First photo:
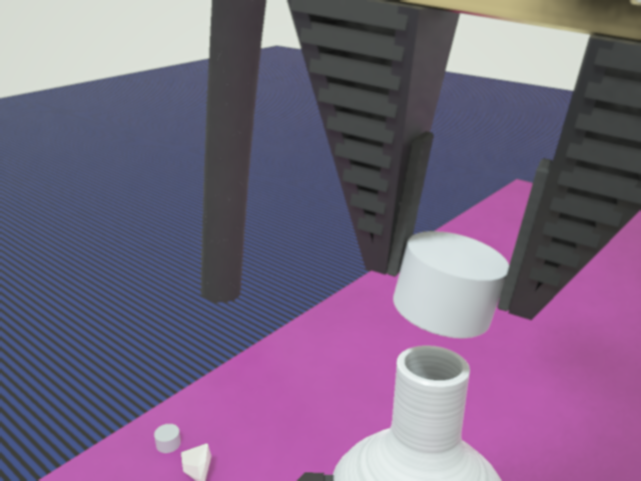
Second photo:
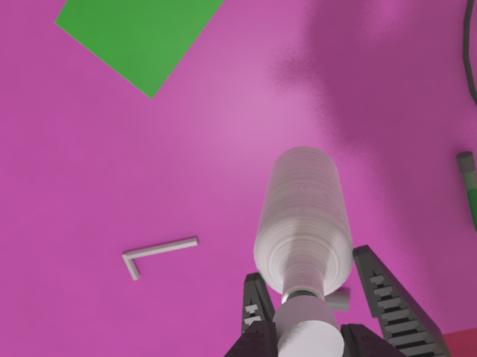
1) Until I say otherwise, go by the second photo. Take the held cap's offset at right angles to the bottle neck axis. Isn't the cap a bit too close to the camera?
Yes
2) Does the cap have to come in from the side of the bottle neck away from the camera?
No
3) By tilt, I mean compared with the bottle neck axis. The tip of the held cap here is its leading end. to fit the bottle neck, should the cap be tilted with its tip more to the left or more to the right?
right
